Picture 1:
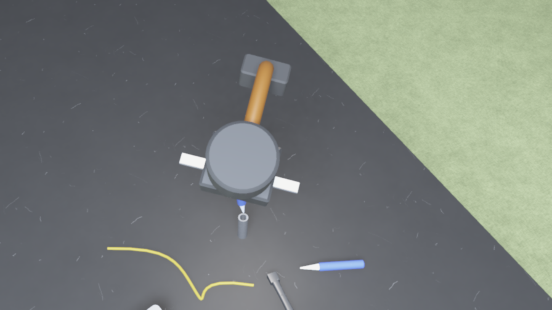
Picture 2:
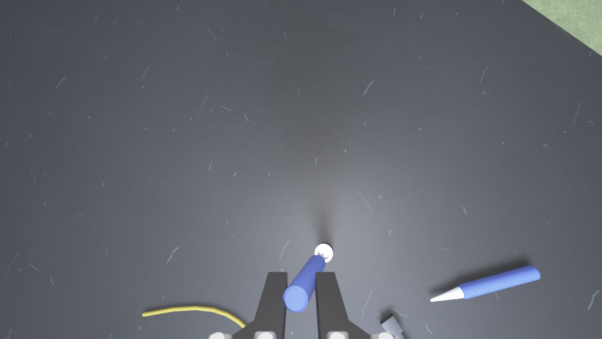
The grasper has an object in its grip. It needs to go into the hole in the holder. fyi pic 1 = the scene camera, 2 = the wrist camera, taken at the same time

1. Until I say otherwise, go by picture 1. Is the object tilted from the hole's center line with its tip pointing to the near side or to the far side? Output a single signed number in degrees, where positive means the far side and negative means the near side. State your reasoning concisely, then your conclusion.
If it were straight, the object would be seen about 36° from end-on
It's seen about 29° from end-on
Its tail end leans 36 - 29 = 7° to the near side, so its tip points to the far side
Final answer: 7
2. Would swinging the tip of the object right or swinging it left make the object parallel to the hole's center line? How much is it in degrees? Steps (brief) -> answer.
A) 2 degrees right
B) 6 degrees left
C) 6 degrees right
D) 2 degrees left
Tip at (243, 212)
20 mm back along its center line: (241, 203)
If it were straight, that would be at (244, 201)
The difference has a component of 2.0 px left
At about 0.89 px/mm, that's 2.0 / 0.89 = 2.2 mm
Its tail end leans asin(2.2 / 20) = 6° that way, so its tip points right
Final answer: B
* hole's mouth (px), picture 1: (243, 217)
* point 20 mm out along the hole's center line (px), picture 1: (243, 207)
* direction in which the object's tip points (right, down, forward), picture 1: [0.04, 0.56, 0.82]
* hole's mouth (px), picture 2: (323, 253)
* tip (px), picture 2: (322, 254)
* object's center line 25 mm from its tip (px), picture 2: (316, 264)
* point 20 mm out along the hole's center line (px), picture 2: (322, 256)
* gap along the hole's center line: 9.4 mm
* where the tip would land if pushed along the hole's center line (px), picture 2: (323, 252)
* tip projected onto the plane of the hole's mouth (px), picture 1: (243, 217)
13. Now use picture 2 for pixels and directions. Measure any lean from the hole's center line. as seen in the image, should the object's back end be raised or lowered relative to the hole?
it should be raised.
